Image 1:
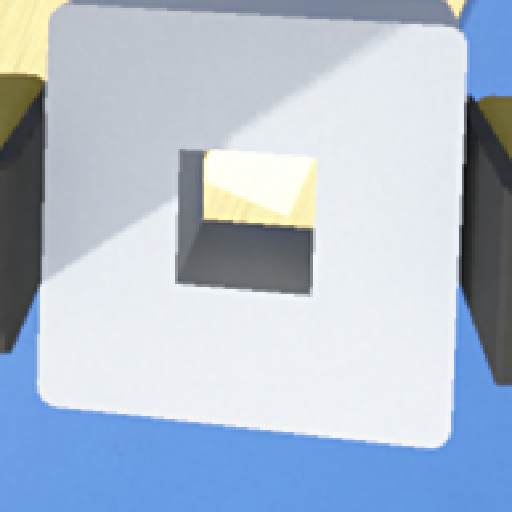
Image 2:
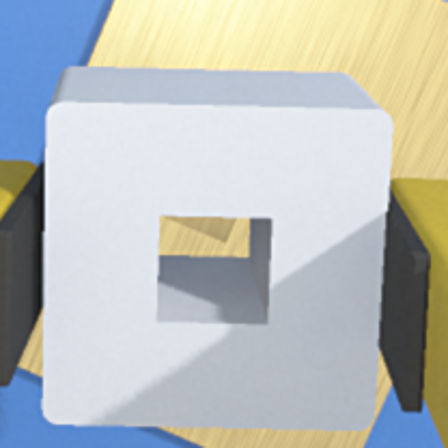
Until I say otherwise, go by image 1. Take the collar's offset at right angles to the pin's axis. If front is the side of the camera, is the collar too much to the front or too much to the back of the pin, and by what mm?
Too much to the front, 0.9 mm.

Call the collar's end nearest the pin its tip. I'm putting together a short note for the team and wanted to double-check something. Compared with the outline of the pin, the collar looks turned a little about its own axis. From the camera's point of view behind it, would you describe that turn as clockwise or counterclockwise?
Counterclockwise

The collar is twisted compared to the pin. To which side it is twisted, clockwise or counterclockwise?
Counterclockwise

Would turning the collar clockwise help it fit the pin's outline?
Yes.

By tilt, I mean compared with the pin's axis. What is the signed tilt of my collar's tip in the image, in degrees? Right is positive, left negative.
4°

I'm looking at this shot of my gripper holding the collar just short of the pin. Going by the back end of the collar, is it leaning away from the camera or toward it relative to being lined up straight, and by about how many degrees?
Toward the camera, 4°

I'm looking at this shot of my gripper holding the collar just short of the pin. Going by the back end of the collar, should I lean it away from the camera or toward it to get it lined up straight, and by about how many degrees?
Away from the camera, 4°

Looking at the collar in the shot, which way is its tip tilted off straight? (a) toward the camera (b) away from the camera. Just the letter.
b
